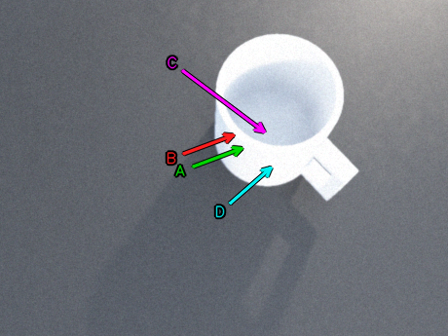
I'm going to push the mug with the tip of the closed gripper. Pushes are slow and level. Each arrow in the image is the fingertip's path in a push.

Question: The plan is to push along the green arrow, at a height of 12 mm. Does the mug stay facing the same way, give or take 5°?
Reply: Yes
